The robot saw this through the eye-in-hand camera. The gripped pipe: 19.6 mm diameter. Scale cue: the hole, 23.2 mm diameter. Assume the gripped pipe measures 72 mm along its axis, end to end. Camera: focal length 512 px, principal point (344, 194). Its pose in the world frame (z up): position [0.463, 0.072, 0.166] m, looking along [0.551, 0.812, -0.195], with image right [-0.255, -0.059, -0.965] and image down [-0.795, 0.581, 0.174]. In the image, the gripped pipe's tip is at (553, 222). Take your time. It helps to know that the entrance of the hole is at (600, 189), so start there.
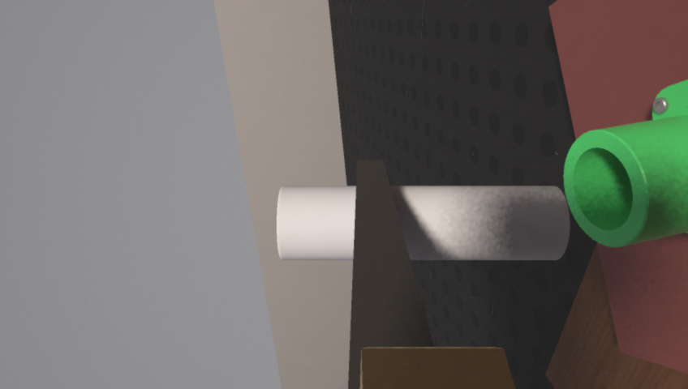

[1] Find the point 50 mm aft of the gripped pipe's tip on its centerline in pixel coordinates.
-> (364, 222)

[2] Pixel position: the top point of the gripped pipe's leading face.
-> (551, 186)

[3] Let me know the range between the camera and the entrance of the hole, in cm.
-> 15.8 cm

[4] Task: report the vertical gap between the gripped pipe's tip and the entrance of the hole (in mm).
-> 17.5 mm

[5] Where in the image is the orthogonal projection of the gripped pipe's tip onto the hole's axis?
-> (544, 200)

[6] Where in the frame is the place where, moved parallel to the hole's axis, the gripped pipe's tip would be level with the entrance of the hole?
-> (610, 210)

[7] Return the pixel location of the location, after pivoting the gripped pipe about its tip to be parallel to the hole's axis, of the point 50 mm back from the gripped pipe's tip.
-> (373, 260)

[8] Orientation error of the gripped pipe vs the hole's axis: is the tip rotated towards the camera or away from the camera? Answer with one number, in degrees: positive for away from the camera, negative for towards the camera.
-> -10

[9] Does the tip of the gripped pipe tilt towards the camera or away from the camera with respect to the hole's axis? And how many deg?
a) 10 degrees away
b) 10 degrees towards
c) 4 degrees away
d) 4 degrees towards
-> b

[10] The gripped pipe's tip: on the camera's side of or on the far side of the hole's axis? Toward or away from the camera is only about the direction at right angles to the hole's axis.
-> camera's side

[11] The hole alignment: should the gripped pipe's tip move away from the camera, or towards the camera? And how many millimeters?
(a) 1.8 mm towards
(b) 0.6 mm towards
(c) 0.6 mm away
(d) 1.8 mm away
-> d

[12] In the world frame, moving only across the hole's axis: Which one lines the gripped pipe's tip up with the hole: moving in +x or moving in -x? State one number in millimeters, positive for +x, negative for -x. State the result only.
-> 6.5

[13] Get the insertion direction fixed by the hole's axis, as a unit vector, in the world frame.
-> [0.00, 0.00, -1.00]

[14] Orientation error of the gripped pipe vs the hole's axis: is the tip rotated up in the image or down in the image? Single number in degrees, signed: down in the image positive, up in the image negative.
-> 11

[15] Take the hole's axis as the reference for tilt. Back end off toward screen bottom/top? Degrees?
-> Toward screen top, 11°

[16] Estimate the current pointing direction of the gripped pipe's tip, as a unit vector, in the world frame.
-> [-0.25, -0.06, -0.97]

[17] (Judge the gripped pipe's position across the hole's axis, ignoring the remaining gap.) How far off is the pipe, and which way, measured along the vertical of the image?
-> 6.4 mm toward the bottom

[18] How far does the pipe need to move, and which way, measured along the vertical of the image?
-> 6.4 mm toward the top
